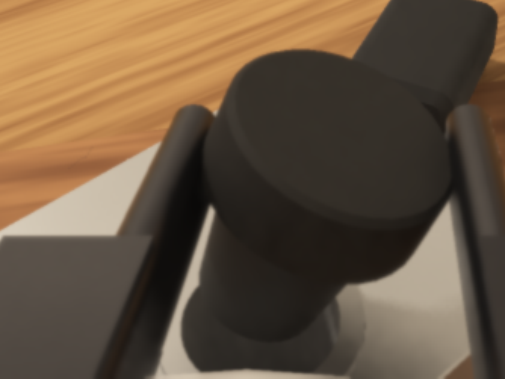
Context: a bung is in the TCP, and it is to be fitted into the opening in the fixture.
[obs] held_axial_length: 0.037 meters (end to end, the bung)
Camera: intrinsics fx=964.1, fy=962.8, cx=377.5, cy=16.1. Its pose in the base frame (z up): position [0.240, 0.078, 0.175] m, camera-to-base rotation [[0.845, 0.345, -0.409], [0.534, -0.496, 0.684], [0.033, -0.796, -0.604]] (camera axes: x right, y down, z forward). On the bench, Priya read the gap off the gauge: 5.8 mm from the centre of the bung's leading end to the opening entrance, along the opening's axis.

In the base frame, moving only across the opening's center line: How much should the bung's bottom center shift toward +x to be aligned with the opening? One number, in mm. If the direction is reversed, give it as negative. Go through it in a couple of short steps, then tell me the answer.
Move to the right ≈ 0.0 mm, along [0.76, 0.66, 0.00]
Move further from the camera ≈ -1.9 mm, along [-0.66, 0.76, 0.00]
x: 0.0 × 0.76 + -1.9 × -0.66 = 1.3 mm
Answer: 1.3
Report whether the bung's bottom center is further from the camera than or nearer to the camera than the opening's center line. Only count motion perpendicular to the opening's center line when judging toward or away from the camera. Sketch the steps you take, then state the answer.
Bottom at (259, 287), opening at (261, 319)
Gap along the axis ≈ 5.8 mm
Pushed straight in, it lands at (260, 309)
Its miss has a component of 9.8 px further from the camera
Scale that way ≈ 5.19 px/mm
Offset = 9.8 / 5.19 = 1.9 mm
Answer: Further
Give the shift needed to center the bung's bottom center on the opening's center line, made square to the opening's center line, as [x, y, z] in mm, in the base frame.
[1.2, -1.5, 0.0]
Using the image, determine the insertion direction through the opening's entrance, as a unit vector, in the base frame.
[0.00, 0.00, -1.00]
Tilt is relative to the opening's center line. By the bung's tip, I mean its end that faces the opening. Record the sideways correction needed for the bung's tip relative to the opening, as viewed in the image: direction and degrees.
Right, 22°
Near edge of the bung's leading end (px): (262, 341)
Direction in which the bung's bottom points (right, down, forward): [-0.40, 0.76, 0.51]
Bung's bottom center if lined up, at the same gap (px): (259, 297)
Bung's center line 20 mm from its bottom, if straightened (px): (253, 202)
